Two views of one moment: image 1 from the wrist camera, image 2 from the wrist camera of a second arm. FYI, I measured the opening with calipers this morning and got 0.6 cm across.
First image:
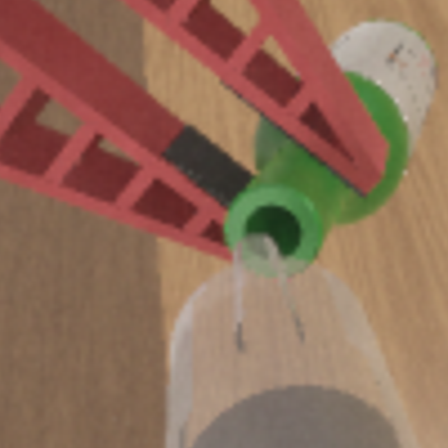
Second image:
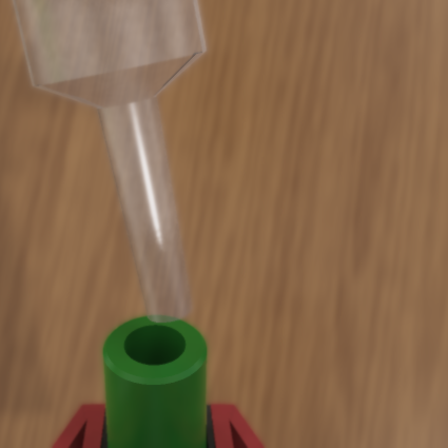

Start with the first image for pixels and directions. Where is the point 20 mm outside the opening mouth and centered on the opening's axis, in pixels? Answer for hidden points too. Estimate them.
[222, 304]

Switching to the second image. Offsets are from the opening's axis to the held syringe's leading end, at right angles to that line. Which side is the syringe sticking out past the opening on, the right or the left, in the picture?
right

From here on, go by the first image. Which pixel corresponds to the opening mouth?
[272, 232]

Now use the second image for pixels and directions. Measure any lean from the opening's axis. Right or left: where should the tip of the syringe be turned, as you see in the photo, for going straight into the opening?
left

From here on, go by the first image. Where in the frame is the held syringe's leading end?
[255, 255]

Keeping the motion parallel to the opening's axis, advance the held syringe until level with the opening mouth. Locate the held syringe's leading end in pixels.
[264, 243]

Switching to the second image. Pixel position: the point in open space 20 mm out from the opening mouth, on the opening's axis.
[150, 153]

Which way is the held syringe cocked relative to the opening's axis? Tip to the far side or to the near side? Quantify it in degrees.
near side, 13°

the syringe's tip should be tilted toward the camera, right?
no

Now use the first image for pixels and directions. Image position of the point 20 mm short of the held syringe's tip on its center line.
[269, 334]

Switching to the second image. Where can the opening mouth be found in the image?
[154, 344]

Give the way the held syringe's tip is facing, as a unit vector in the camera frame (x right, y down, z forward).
[0.19, 0.97, 0.17]

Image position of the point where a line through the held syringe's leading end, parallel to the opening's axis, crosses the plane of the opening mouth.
[170, 343]

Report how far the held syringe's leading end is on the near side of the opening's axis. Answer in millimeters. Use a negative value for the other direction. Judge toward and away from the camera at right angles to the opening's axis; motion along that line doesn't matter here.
0

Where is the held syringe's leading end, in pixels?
[170, 311]
